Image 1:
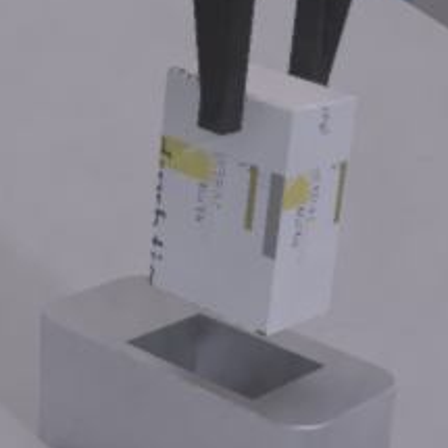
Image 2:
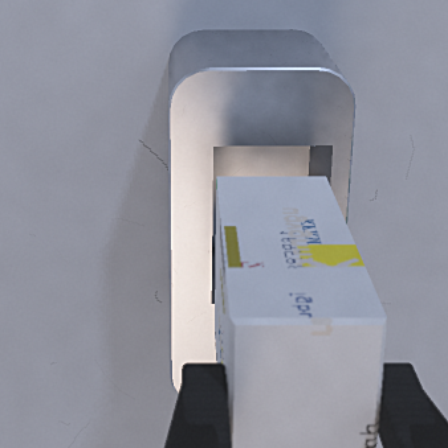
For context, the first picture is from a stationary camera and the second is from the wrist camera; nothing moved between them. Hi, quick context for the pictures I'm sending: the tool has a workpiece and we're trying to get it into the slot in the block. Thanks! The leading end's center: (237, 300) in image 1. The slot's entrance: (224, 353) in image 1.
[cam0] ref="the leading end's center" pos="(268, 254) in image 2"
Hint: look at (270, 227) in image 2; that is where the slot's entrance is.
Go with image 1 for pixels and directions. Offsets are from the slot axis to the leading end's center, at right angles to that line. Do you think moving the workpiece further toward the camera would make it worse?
No
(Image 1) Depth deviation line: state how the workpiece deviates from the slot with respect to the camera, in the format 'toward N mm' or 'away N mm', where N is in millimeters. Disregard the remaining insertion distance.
away 1.2 mm
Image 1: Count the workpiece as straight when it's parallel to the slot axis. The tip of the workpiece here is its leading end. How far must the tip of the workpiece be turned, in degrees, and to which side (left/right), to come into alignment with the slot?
2 degrees, right
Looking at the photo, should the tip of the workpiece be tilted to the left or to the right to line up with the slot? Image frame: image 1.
To the right.
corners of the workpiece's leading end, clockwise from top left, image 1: (152, 286), (212, 266), (323, 313), (265, 336)
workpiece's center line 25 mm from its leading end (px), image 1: (247, 213)
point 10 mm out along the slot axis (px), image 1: (227, 320)
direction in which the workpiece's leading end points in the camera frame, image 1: [-0.13, 0.93, 0.34]
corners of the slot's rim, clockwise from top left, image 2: (213, 146), (332, 145), (323, 302), (211, 304)
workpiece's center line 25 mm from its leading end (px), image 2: (279, 310)
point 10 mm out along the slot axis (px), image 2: (275, 246)
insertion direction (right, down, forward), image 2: [-0.02, -0.31, 0.95]
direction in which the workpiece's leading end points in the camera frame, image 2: [0.00, -0.28, 0.96]
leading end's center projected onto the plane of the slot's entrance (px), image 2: (261, 224)
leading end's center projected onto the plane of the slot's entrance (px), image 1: (233, 352)
